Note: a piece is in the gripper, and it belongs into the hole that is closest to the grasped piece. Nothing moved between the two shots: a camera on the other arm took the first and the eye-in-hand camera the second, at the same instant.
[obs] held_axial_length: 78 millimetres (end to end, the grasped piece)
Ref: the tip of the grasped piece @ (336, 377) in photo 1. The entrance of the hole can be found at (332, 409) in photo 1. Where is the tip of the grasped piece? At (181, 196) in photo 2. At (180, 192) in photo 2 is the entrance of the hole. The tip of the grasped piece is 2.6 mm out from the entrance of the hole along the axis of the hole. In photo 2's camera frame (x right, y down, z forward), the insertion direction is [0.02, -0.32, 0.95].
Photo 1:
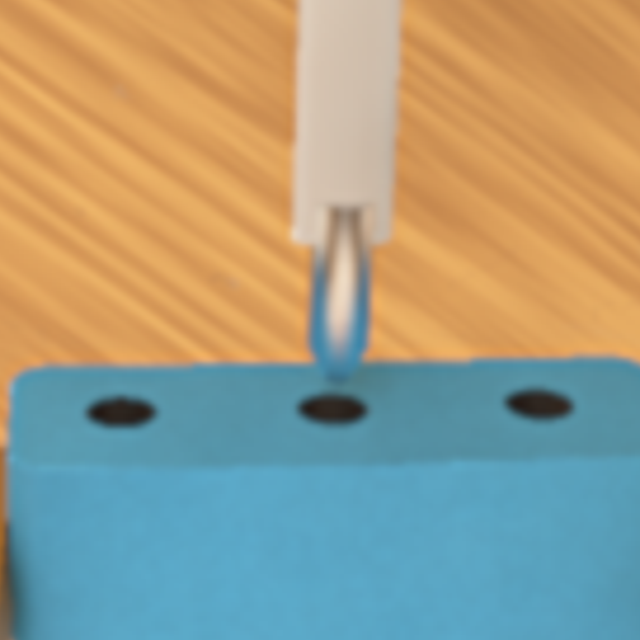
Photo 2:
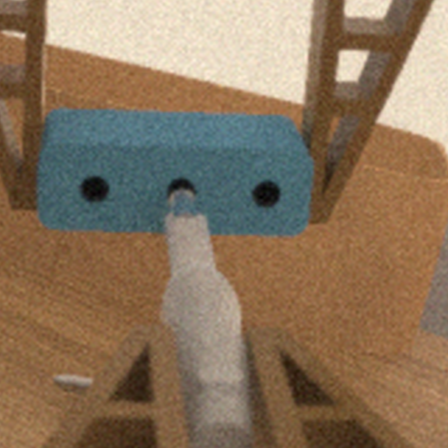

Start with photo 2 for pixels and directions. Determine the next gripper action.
It's lined up and straight, so push it straight in.
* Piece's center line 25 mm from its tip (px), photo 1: (349, 25)
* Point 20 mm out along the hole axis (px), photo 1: (344, 135)
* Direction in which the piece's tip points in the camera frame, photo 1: [0.01, 0.94, 0.34]
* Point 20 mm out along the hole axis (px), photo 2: (188, 238)
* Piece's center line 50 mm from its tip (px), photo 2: (203, 333)
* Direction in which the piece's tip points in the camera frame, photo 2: [0.02, -0.32, 0.95]
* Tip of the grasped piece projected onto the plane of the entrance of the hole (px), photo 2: (180, 190)
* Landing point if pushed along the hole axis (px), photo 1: (334, 411)
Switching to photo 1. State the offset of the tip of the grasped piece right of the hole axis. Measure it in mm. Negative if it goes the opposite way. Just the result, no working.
0.1
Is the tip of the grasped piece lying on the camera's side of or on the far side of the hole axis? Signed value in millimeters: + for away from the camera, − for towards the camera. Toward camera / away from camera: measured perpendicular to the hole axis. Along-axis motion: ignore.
-0.2
